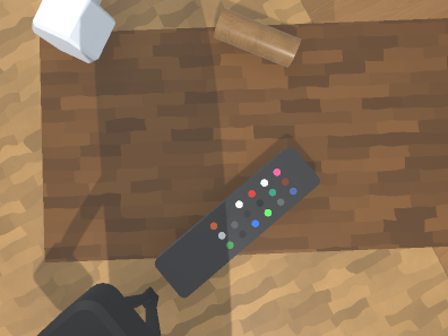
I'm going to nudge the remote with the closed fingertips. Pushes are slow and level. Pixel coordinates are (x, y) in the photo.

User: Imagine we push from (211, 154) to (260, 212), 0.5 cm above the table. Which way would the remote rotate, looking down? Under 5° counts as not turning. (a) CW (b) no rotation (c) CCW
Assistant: a
